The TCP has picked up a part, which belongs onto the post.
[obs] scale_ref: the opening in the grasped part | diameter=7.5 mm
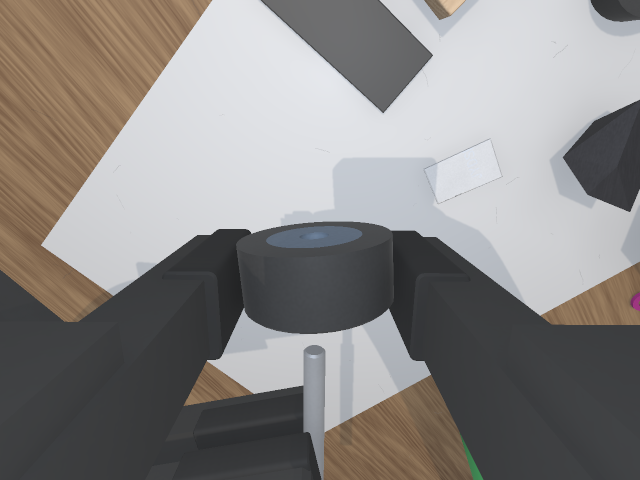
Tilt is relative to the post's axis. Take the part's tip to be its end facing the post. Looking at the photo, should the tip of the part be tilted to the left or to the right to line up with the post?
To the left.
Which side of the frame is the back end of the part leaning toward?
Left
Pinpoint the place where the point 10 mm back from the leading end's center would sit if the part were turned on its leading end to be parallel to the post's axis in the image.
[319, 262]
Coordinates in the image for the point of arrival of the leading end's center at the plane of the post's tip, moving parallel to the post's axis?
[318, 351]
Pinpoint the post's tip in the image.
[314, 349]
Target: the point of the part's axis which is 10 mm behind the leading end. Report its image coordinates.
[316, 262]
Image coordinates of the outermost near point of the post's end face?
[314, 355]
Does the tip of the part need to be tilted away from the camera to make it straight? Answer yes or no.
yes
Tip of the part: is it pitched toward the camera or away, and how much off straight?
Toward, 2°
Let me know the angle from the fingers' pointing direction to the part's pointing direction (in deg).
92
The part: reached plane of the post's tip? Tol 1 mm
No
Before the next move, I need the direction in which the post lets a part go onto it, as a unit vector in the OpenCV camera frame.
[-0.01, 0.97, 0.26]
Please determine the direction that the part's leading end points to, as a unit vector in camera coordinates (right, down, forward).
[0.07, 0.97, 0.23]
